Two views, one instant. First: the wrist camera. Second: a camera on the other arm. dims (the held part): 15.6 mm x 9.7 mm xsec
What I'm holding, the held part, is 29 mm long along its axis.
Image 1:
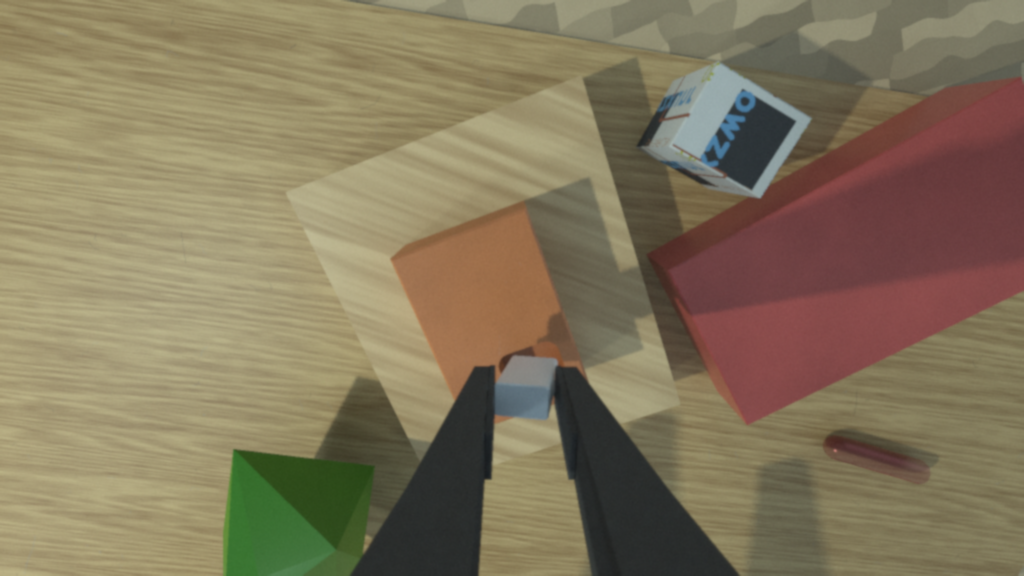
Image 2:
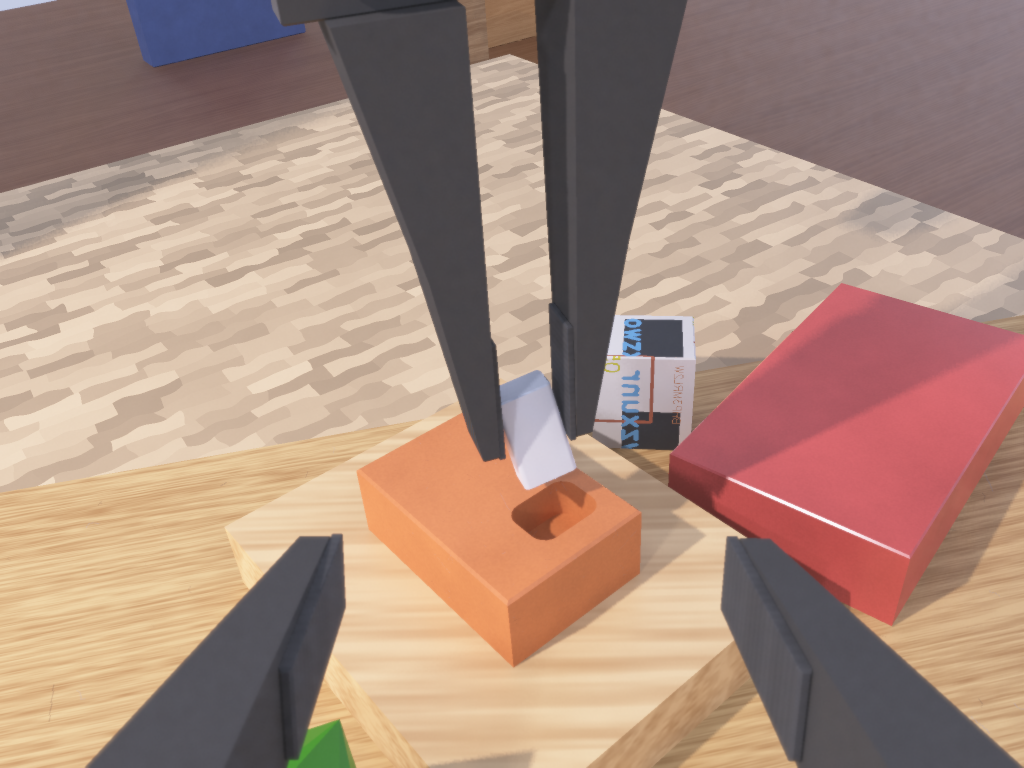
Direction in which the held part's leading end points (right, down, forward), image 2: [0.28, 0.82, 0.49]
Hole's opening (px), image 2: [553, 509]
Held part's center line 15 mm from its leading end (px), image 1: [528, 385]

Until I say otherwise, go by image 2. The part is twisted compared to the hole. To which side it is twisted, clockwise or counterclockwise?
Clockwise

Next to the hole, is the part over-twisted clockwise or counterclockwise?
clockwise
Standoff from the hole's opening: 0.0106 m
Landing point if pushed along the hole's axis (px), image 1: [532, 357]
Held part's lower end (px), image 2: [546, 471]
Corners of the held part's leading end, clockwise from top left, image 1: [512, 356], [556, 359], [555, 385], [512, 381]

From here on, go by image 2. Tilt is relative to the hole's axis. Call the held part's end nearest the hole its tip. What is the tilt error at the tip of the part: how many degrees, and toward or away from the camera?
5° toward the camera

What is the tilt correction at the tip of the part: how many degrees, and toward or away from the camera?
5° away from the camera
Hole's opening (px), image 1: [532, 368]

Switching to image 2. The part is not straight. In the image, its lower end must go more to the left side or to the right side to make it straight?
left
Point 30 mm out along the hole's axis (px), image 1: [537, 413]

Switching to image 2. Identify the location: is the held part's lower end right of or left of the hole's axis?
Left

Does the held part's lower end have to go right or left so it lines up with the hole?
Right
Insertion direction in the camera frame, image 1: [-0.01, -0.28, 0.96]

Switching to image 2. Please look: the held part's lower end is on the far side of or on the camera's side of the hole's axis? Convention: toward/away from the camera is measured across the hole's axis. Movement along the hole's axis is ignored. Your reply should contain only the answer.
Far side

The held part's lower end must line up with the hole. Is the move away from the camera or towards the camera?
Towards
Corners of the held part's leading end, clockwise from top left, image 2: [517, 474], [565, 453], [576, 469], [527, 490]

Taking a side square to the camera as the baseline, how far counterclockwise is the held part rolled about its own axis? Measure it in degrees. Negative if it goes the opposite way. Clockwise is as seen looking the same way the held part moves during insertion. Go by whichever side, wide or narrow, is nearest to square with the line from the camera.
9
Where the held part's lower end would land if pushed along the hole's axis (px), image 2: [548, 499]
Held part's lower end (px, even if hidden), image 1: [534, 370]
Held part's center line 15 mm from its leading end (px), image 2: [532, 428]
